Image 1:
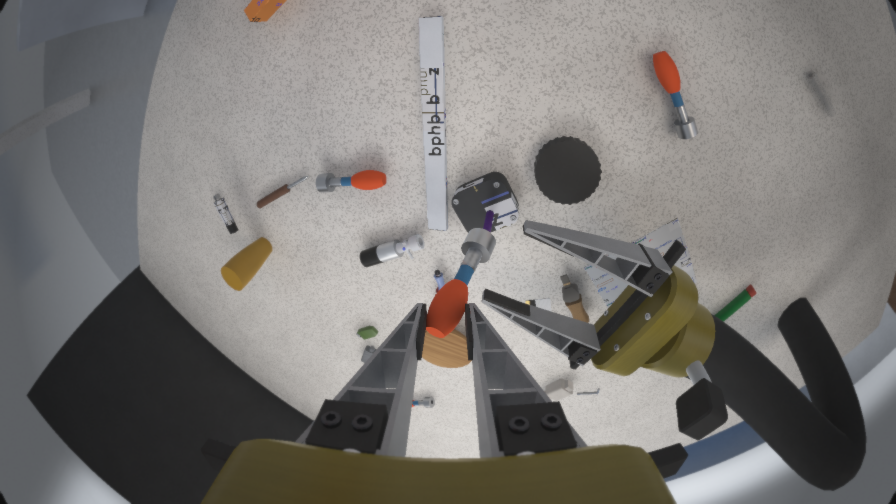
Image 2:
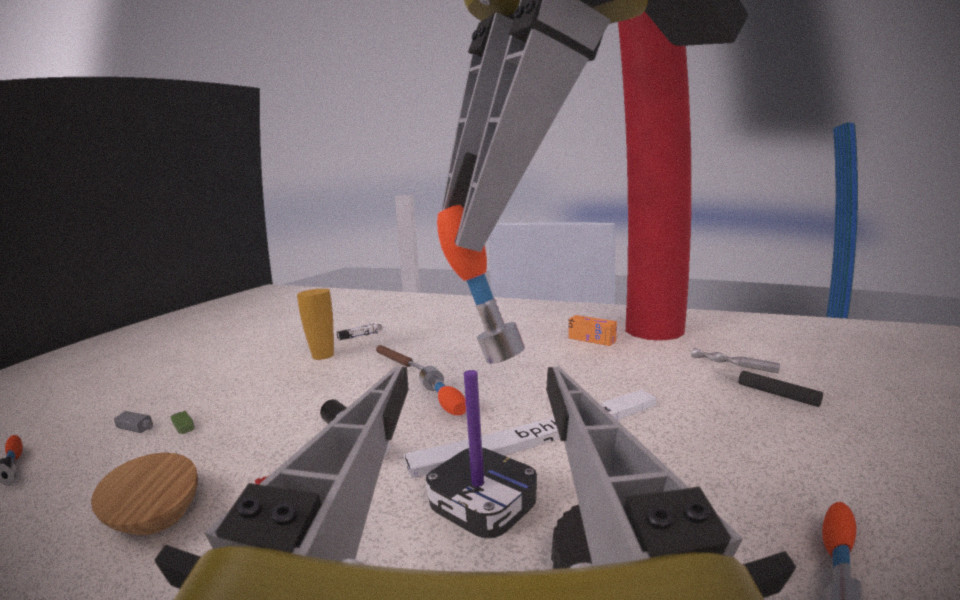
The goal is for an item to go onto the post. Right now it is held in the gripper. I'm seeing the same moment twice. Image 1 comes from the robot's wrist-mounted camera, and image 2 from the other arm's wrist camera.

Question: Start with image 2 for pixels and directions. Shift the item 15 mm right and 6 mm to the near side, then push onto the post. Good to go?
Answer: No. That move goes the wrong way. Tilt the item's rear end 18° right and 7° to the near side, pivoting on its leading end. Move the item 15 mm left and 6 mm to the near side. Then guide it straight on.
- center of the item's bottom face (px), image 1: [482, 238]
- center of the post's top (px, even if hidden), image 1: [481, 256]
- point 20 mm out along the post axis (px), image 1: [477, 275]
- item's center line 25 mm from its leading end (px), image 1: [466, 270]
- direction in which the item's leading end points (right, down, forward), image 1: [0.41, -0.71, 0.57]
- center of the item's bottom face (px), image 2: [505, 355]
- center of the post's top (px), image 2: [470, 372]
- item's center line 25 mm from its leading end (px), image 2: [484, 299]
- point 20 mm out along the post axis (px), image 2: [467, 326]
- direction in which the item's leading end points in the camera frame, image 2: [0.36, 0.93, 0.10]
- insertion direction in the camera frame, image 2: [0.05, 0.97, 0.24]
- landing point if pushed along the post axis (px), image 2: [506, 365]
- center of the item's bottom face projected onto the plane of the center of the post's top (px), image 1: [483, 234]
